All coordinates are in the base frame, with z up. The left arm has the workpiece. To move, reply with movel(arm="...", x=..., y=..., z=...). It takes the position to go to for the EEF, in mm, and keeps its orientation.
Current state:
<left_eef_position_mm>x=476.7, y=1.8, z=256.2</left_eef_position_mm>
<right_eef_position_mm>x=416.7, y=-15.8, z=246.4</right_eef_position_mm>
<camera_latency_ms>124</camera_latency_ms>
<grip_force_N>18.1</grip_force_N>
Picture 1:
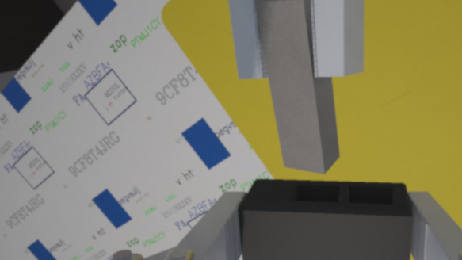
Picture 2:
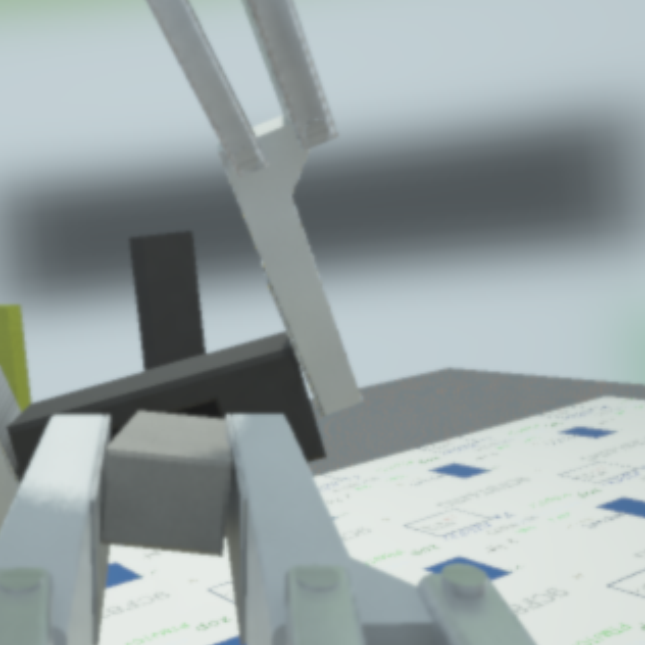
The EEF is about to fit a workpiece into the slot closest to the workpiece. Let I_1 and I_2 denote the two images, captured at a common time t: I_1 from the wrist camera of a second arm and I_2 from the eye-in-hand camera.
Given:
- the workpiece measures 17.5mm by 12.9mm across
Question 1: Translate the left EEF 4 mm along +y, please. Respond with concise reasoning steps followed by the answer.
Now at x=476.7, y=1.8, z=256.2
Move by x=0.0, y=4.0, z=0.0
x: 476.7 + 0.0 = 476.7
y: 1.8 + 4.0 = 5.8
z: 256.2 + 0.0 = 256.2
Final answer: movel(arm="left", x=476.7, y=5.8, z=256.2)
